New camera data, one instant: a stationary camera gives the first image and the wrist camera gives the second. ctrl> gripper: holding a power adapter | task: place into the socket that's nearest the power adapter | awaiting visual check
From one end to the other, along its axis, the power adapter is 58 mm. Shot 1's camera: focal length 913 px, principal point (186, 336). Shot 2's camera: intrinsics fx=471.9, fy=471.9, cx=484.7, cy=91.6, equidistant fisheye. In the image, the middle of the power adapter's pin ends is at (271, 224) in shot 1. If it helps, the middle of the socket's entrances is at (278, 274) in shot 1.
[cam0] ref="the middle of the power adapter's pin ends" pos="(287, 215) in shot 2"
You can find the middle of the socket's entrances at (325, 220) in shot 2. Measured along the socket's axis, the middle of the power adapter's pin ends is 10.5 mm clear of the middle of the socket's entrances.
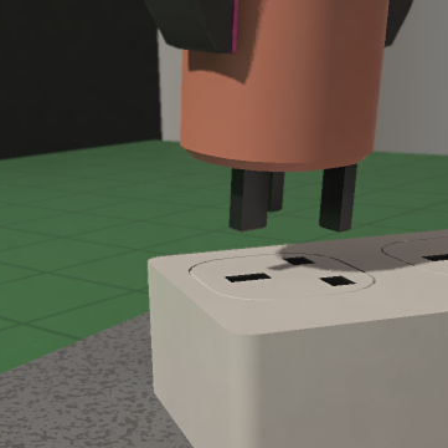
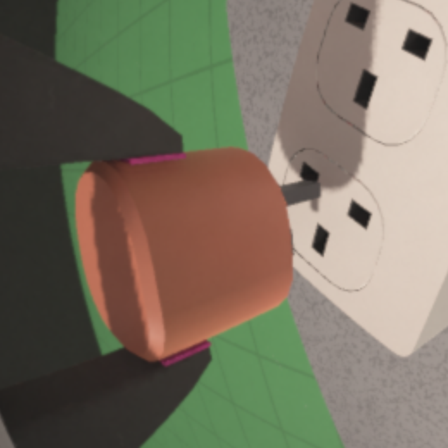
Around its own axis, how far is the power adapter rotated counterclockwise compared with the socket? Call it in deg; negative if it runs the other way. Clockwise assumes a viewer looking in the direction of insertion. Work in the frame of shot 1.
24
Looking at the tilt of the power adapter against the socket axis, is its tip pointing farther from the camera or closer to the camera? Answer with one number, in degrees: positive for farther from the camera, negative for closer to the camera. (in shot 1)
4
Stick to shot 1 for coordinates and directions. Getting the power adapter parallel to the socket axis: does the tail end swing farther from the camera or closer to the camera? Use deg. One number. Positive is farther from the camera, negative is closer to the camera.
4
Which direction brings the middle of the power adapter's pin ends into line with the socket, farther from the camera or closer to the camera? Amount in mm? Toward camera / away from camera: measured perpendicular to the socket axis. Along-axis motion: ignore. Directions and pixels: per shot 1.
closer, 5.5 mm
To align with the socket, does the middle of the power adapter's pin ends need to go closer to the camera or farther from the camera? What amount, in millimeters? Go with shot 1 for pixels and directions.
closer, 5.5 mm
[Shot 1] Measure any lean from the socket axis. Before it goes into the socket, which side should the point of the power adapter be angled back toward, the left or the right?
It should be angled back toward the right.
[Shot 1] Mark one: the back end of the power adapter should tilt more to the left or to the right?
left
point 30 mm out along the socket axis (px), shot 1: (278, 140)
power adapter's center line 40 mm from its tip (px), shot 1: (283, 43)
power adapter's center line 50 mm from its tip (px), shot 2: (137, 257)
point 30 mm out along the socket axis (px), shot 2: (244, 243)
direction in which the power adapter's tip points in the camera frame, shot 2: [0.36, 0.00, 0.93]
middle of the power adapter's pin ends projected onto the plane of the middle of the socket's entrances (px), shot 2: (313, 209)
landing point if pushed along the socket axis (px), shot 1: (271, 268)
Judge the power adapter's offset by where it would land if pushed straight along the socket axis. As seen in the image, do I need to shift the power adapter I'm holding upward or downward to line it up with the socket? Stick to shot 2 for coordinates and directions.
downward
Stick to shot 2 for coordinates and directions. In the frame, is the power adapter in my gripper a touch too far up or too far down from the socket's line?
up
